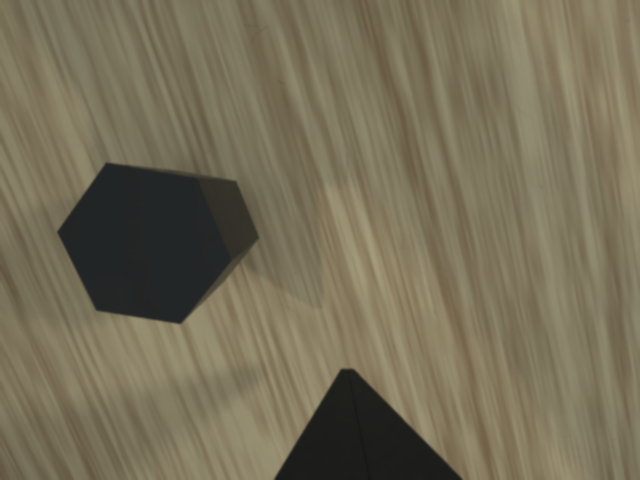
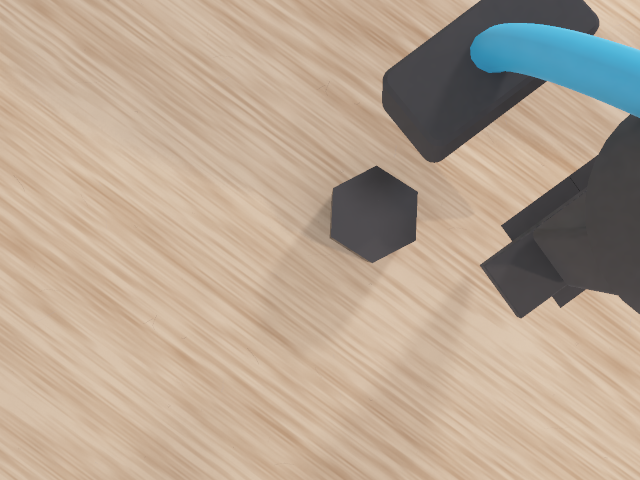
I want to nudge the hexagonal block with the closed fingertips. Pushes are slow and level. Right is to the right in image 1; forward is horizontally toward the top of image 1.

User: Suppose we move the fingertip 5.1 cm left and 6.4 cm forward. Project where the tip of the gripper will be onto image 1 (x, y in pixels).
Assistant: (186, 187)

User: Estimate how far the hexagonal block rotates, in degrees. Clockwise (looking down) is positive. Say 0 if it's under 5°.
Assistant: -53

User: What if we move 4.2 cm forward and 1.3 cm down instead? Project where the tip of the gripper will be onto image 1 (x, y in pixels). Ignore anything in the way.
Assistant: (345, 249)

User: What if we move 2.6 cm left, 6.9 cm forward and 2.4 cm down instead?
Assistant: (275, 174)

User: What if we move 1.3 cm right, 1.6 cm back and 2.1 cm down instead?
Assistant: (373, 382)

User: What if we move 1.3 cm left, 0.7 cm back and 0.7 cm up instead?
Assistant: (307, 406)

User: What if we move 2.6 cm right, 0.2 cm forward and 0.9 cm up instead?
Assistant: (431, 384)

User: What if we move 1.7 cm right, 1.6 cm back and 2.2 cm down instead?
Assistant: (383, 381)
